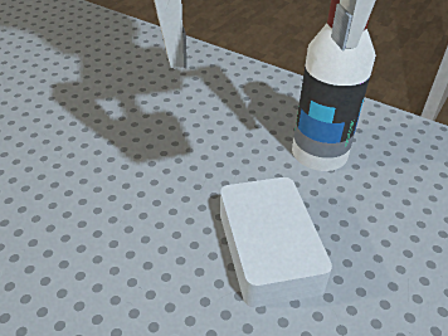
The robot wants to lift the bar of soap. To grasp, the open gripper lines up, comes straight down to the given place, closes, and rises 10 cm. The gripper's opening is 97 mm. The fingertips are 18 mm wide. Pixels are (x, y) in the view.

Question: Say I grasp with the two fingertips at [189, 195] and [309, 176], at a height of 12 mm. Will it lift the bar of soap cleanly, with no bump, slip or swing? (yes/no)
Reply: no
